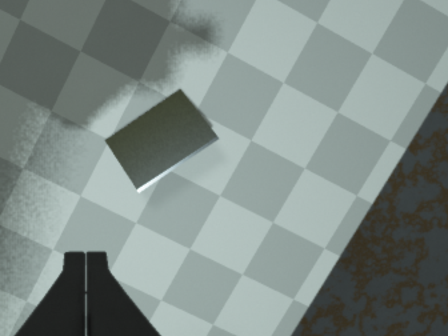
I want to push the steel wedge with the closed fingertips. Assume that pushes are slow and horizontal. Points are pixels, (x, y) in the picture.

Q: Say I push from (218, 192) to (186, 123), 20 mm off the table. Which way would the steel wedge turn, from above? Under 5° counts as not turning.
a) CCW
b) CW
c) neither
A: a
